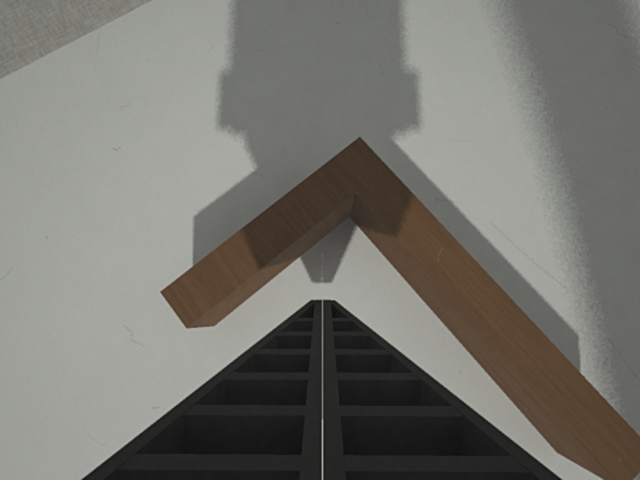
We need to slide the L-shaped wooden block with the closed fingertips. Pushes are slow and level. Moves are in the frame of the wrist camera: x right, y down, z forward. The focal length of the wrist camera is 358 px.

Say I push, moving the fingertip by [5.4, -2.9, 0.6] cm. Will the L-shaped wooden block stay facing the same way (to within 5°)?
Yes.

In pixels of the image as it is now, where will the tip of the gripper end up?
[458, 246]

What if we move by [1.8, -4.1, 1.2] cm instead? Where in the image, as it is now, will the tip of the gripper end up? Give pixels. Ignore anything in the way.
[367, 214]

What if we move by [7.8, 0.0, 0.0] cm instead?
[528, 321]
